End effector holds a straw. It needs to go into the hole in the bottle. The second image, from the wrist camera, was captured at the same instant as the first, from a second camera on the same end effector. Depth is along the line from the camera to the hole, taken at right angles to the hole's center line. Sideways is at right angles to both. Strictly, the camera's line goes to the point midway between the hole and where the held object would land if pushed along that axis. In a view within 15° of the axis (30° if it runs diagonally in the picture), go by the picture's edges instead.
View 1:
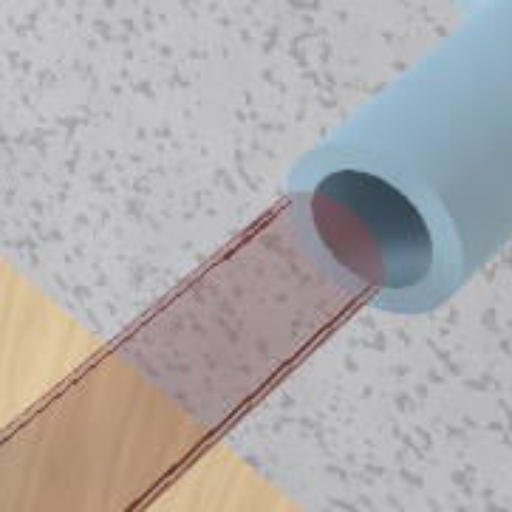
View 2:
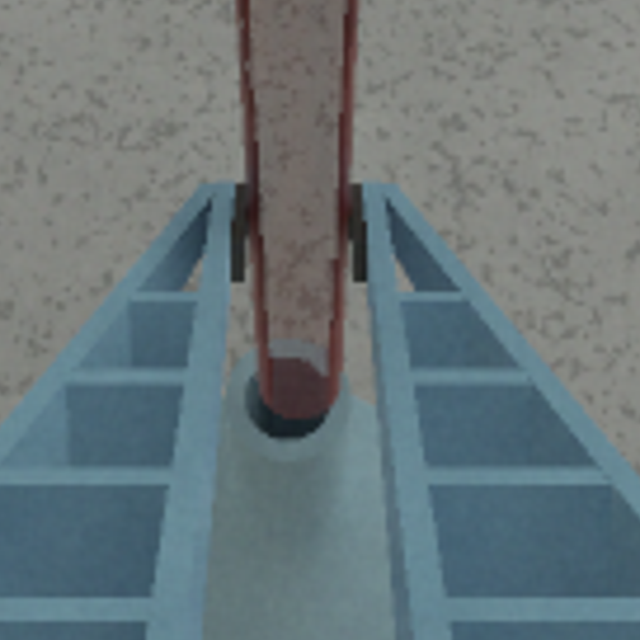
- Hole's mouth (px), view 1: (370, 229)
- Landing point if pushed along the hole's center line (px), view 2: (299, 397)
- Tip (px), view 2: (299, 379)
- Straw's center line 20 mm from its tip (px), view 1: (173, 382)
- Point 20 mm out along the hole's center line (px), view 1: (227, 358)
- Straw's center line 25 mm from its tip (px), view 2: (299, 288)
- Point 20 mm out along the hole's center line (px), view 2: (287, 331)
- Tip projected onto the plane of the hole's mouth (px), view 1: (364, 213)
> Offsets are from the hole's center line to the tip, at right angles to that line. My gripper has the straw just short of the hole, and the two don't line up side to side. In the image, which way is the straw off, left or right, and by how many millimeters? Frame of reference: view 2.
Right, 1 mm
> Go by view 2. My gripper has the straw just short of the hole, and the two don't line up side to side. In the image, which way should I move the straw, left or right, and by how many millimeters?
Left, 1 mm
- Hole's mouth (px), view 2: (288, 397)
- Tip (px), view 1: (325, 247)
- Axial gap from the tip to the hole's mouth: 6 mm
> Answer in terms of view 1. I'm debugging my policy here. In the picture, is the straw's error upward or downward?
Upward
